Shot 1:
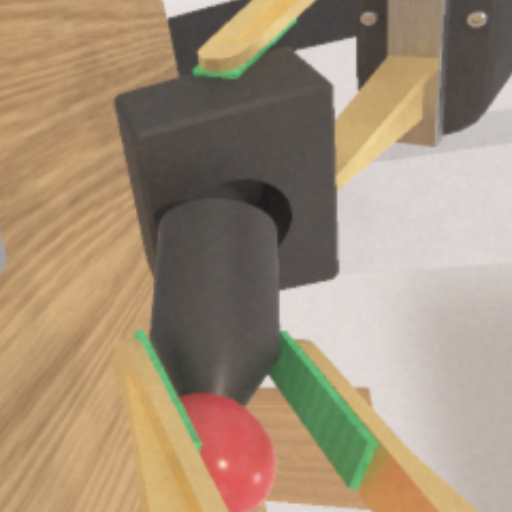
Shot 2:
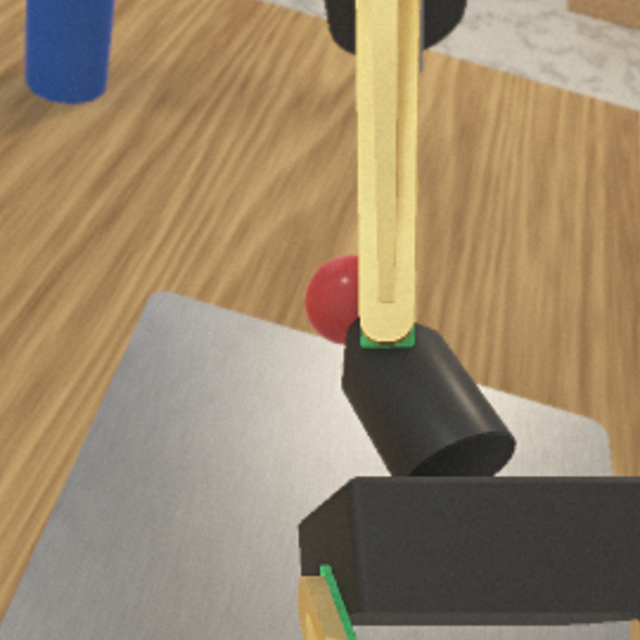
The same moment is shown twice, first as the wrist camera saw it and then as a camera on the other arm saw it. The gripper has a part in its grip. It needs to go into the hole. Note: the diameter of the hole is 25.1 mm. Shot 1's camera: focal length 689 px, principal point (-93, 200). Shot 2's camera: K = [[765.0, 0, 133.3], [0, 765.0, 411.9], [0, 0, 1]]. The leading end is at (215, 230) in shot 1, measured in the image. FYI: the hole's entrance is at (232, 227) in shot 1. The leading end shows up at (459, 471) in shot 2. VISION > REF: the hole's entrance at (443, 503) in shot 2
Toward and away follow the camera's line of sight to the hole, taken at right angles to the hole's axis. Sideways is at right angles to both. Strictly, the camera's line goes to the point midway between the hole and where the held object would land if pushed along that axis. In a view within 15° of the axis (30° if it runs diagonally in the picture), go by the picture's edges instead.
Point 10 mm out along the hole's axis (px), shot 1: (249, 253)
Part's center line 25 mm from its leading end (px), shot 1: (212, 334)
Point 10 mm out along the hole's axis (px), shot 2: (436, 450)
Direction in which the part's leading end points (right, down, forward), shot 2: [0.26, 0.76, -0.60]
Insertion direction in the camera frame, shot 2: [0.00, 0.95, -0.31]
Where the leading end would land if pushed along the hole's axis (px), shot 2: (464, 509)
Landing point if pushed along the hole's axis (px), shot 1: (205, 211)
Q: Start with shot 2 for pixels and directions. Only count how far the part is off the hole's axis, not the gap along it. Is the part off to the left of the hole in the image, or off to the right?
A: It's off to the right.
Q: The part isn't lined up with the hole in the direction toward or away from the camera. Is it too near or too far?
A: Too far
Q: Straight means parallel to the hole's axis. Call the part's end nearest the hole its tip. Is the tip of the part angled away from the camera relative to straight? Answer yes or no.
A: no
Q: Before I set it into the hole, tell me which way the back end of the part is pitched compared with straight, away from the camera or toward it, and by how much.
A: Away from the camera by 13°
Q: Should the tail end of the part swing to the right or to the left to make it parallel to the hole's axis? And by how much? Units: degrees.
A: 22° right
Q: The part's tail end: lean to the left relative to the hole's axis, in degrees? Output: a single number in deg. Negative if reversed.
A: 22
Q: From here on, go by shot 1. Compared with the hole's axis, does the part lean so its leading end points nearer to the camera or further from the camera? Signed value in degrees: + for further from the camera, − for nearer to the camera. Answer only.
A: -10
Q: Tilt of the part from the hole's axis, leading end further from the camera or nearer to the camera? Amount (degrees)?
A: 10° nearer
